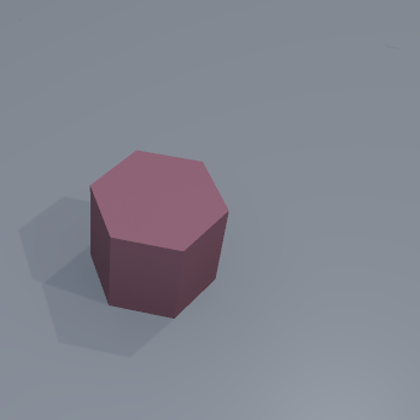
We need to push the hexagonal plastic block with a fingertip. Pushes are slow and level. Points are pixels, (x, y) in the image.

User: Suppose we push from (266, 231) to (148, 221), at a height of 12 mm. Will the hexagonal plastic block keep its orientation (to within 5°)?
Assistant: No.
